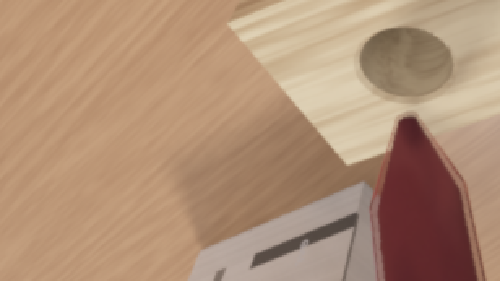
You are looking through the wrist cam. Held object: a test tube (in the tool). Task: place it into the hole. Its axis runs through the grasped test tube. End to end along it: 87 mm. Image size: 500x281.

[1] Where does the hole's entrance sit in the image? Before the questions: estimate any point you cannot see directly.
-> (405, 66)

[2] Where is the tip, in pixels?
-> (406, 117)

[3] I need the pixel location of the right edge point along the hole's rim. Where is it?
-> (452, 73)

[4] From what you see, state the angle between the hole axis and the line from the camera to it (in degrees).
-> 46°

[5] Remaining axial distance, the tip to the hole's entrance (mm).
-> 5 mm

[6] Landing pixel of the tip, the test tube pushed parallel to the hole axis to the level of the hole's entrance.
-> (410, 98)

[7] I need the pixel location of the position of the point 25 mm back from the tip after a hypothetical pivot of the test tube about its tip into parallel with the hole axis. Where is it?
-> (384, 244)

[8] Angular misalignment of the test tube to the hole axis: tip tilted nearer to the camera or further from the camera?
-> Nearer

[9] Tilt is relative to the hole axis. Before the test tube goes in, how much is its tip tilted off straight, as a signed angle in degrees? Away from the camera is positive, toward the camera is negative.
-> -10°

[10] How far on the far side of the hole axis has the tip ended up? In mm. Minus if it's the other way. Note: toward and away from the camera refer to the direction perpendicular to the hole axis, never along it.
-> +8

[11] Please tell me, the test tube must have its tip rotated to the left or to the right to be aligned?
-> To the right.

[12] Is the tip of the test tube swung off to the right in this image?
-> No.
